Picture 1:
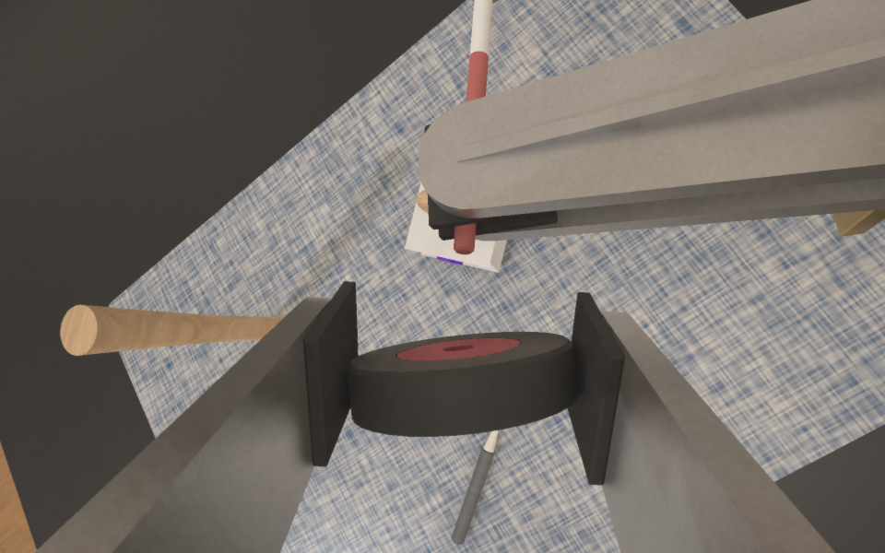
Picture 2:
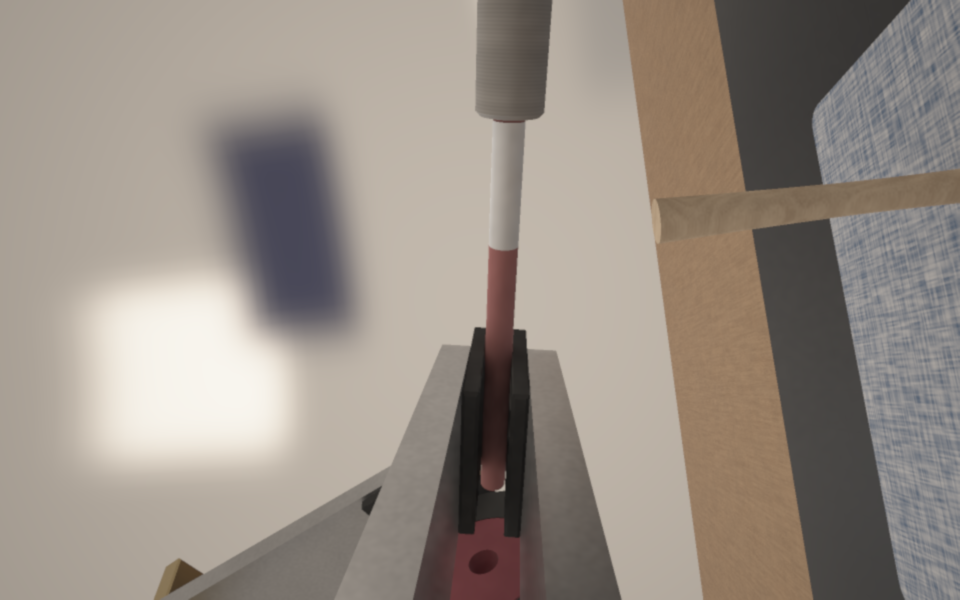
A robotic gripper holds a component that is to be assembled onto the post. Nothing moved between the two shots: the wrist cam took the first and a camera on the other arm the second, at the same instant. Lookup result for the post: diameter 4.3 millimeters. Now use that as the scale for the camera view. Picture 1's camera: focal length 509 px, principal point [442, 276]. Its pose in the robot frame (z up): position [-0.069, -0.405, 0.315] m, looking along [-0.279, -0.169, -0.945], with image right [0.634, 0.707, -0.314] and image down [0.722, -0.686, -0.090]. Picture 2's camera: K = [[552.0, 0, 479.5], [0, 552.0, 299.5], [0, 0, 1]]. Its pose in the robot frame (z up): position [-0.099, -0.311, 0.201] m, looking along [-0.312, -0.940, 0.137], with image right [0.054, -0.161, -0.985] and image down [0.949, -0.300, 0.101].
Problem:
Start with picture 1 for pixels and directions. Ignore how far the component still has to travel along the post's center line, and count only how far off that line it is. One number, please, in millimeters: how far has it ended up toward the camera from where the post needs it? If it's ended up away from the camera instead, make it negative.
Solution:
+1.3 mm

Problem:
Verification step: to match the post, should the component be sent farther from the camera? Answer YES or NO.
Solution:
YES

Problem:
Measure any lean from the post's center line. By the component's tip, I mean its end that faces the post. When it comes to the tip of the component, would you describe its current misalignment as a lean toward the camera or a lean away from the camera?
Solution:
Toward

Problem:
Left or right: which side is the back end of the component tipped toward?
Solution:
Right

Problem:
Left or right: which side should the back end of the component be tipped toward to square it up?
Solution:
Left

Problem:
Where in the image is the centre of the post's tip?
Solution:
[463, 252]

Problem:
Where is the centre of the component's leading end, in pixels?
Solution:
[458, 348]

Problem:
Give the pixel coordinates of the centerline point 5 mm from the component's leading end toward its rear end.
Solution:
[461, 374]

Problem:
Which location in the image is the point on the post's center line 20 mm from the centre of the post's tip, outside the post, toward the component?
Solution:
[455, 350]

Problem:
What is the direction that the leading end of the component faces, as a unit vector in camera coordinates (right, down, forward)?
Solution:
[-0.11, -0.99, 0.00]

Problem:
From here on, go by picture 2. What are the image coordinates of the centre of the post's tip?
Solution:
[492, 484]

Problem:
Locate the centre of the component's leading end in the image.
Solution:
[483, 561]

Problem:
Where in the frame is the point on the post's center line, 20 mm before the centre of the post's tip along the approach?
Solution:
[489, 559]

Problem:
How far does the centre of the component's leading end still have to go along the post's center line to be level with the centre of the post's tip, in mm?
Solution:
19.7 mm

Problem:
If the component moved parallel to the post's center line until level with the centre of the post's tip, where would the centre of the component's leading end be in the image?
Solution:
[486, 487]

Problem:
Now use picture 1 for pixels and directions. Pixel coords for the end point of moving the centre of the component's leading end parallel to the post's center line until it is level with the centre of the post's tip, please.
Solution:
[466, 250]

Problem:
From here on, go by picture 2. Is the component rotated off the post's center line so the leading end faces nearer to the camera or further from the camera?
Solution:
further

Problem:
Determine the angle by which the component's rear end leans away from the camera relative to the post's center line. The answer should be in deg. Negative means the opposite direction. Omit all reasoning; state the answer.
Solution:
-7
